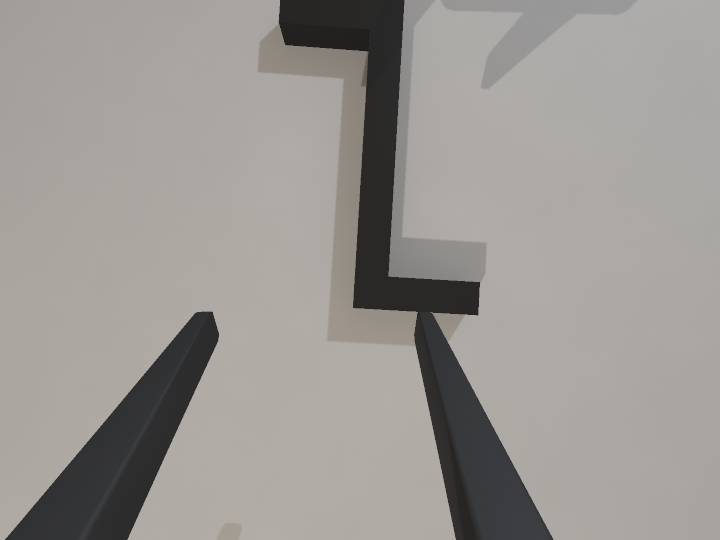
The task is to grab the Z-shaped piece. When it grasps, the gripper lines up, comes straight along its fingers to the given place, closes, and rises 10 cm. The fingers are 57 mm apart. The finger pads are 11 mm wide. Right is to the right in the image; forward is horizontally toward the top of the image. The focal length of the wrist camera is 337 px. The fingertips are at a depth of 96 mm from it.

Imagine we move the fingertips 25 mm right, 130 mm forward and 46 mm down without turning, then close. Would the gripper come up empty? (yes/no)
yes

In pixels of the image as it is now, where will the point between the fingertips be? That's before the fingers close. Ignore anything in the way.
(386, 8)

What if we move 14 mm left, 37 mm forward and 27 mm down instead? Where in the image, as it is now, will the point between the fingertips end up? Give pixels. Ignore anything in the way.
(287, 213)

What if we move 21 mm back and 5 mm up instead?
(314, 402)

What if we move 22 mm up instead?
(305, 337)

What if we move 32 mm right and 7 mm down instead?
(421, 320)
